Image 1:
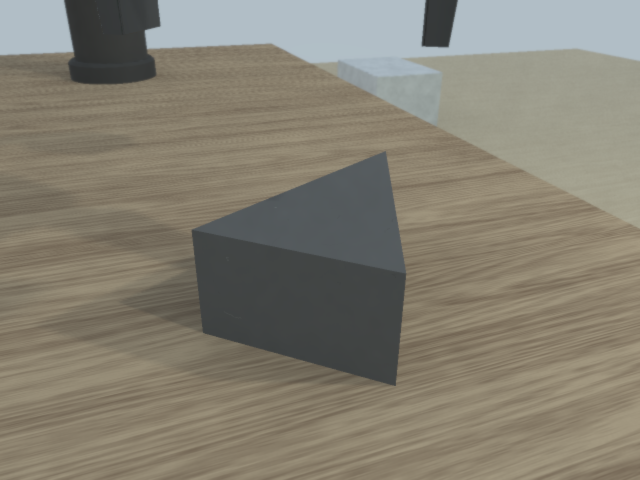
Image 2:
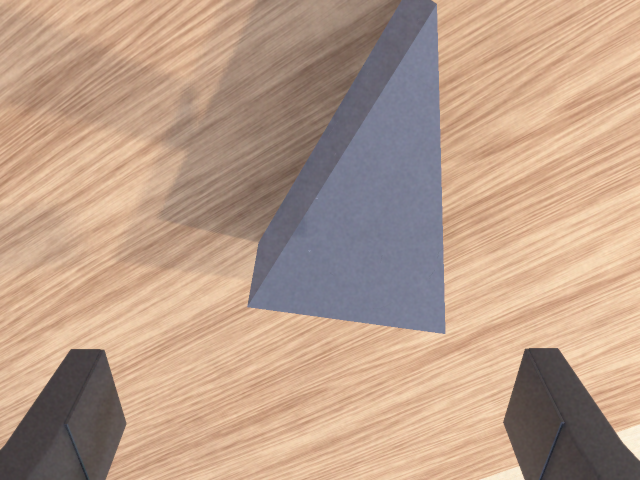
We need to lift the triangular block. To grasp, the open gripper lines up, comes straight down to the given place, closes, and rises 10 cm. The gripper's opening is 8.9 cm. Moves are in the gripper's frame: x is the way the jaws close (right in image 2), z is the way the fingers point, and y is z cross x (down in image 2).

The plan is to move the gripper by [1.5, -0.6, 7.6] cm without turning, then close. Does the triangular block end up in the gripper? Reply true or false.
true

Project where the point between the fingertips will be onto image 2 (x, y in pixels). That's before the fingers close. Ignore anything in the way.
[357, 203]

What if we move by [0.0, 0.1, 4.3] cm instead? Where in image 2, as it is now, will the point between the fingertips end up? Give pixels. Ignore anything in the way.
[315, 277]

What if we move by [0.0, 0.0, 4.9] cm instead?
[315, 263]
